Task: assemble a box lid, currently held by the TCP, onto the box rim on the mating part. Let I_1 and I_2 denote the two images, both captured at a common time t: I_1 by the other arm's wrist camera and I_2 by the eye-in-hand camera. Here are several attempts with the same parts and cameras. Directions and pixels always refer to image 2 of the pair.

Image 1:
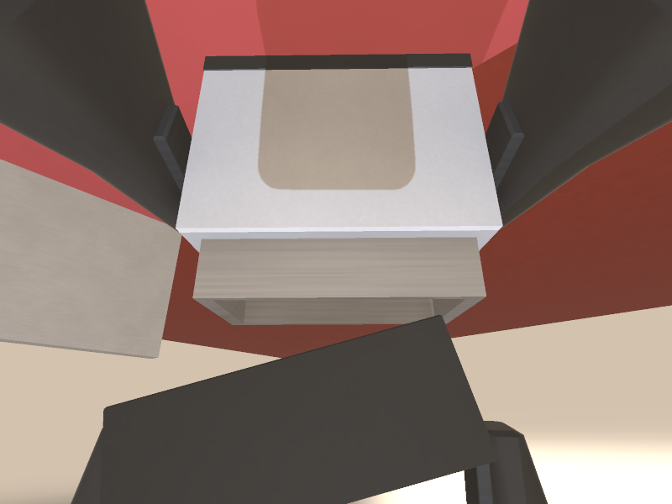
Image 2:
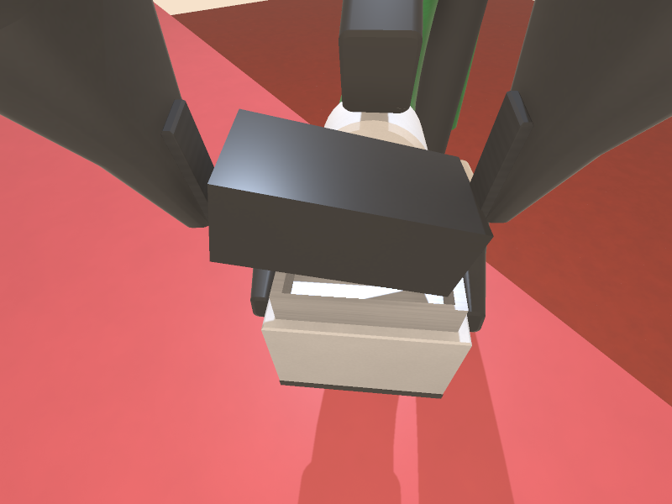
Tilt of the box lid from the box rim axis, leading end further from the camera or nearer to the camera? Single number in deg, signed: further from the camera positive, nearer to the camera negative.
-4

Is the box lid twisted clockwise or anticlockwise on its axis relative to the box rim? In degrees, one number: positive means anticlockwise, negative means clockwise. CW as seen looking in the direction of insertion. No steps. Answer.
5

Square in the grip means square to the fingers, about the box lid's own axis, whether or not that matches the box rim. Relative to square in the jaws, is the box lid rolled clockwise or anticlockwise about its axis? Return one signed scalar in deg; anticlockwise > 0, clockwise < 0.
1

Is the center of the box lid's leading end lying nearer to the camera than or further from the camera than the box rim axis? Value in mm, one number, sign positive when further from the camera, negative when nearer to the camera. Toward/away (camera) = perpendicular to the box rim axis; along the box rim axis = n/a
0.1

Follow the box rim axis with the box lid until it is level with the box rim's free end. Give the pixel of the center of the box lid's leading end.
(336, 264)

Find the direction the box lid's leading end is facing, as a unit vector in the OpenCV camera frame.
[-0.23, 0.67, 0.70]

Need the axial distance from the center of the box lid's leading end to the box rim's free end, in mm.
12.0

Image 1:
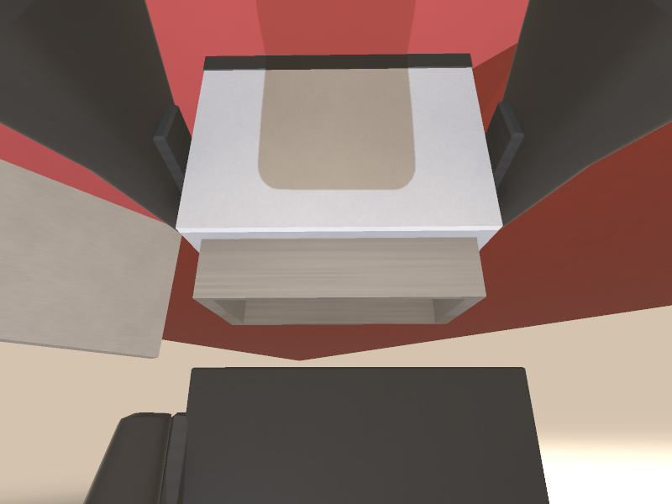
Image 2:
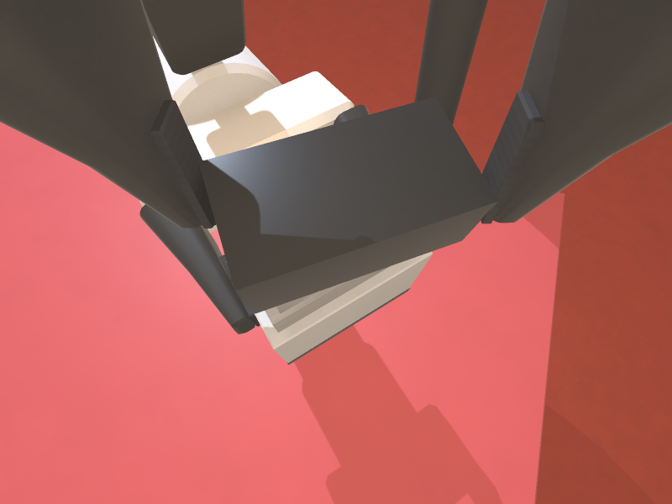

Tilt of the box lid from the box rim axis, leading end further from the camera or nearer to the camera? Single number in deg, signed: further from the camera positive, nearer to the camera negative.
1

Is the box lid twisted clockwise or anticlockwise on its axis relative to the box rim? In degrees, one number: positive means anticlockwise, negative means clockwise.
-11

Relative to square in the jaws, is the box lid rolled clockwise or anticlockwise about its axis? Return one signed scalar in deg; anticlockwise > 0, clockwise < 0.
20

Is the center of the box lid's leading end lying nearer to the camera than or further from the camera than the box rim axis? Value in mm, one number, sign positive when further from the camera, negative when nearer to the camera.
-0.2

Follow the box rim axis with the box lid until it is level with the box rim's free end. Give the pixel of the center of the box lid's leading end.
(341, 242)

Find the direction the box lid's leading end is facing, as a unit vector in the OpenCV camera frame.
[-0.04, 0.36, 0.93]

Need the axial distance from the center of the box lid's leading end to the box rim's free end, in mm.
11.6
